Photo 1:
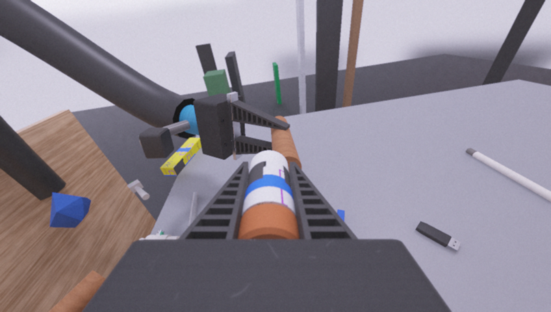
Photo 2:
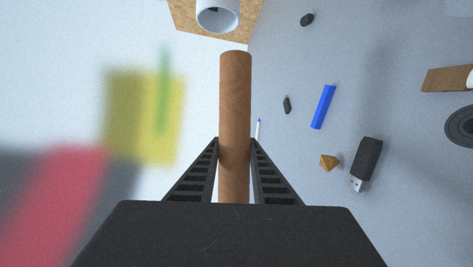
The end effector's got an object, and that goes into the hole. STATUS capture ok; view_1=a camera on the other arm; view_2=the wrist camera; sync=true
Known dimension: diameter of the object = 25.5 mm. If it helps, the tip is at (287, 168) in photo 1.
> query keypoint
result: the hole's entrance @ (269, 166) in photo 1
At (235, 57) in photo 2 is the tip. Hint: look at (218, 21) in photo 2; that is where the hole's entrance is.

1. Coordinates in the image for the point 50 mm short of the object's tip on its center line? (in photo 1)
(283, 145)

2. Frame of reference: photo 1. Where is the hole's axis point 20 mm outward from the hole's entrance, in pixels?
(269, 155)

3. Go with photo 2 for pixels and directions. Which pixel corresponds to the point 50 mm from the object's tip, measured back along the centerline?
(234, 120)

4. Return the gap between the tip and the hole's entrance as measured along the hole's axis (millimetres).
17 mm

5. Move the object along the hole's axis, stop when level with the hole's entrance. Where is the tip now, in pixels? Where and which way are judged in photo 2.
(236, 35)

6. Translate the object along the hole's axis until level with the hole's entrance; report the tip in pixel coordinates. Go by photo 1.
(289, 179)

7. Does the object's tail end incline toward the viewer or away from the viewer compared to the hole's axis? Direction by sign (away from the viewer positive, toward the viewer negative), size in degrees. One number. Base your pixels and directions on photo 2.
-1.3

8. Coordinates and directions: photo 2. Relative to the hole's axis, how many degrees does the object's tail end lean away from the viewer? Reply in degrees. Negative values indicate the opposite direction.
-1.3

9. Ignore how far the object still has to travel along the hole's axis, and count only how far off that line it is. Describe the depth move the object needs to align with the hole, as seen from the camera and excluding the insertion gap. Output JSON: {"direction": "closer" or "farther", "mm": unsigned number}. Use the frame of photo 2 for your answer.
{"direction": "closer", "mm": 16}

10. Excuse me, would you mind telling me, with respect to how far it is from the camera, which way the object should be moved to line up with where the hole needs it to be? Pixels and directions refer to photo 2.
Nearer the camera

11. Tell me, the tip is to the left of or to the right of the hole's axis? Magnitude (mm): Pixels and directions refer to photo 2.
Right, 13 mm

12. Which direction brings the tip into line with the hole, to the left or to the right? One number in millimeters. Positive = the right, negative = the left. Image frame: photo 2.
-13

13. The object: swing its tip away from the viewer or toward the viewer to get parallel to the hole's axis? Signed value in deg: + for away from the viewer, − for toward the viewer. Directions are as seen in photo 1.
-0.3
